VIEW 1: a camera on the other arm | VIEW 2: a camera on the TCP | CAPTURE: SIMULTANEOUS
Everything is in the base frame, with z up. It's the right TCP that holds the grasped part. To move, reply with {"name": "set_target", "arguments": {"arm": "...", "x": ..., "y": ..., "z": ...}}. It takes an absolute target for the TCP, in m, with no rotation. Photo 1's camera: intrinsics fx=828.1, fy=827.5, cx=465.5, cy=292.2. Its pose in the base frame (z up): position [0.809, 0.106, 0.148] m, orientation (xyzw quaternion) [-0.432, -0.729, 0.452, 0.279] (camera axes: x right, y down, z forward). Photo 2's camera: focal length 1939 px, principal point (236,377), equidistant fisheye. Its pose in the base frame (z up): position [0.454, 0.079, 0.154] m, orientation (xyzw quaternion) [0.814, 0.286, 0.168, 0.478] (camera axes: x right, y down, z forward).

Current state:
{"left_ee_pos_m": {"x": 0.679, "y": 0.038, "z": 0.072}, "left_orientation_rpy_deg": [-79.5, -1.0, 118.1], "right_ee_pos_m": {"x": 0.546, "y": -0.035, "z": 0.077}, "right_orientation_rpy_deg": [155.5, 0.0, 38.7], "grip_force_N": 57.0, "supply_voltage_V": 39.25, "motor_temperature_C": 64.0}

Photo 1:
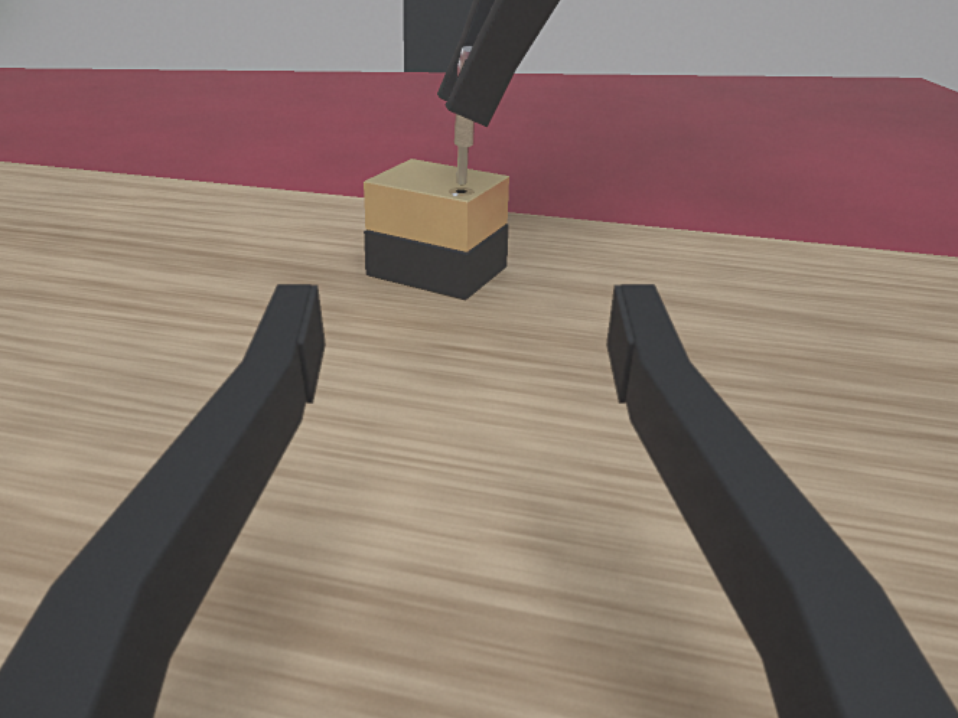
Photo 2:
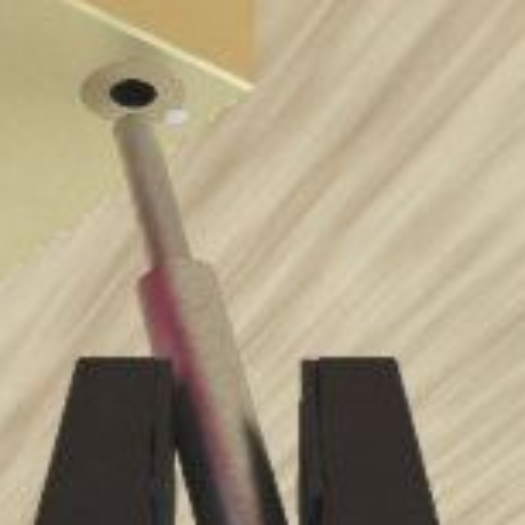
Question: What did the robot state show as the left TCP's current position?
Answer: {"x": 0.679, "y": 0.038, "z": 0.072}
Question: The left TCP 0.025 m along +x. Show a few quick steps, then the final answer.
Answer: Now at {"x": 0.679, "y": 0.038, "z": 0.072}
Move by {"x": 0.025, "y": 0.000, "z": 0.000}
x: 0.679 + 0.025 = 0.704
y: 0.038 + 0.000 = 0.038
z: 0.072 + 0.000 = 0.072
Answer: {"name": "set_target", "arguments": {"arm": "left", "x": 0.704, "y": 0.038, "z": 0.072}}
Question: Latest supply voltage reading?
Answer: 39.25 V
